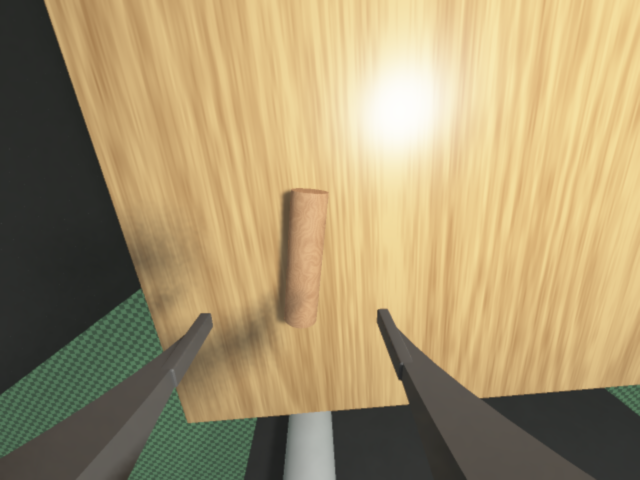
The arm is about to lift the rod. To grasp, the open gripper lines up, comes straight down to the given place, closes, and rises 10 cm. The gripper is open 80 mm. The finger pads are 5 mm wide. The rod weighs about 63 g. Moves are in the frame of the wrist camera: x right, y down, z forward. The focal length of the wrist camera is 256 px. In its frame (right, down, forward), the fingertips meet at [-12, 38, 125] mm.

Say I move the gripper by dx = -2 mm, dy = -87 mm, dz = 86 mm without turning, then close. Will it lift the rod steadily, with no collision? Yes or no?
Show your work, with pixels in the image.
Open fingertips: [254, 181] and [351, 179]
Their height above the table: 21 mm
Way in: clear.
Between the pads: nothing. They close 5 mm to the side of it.
Answer: No
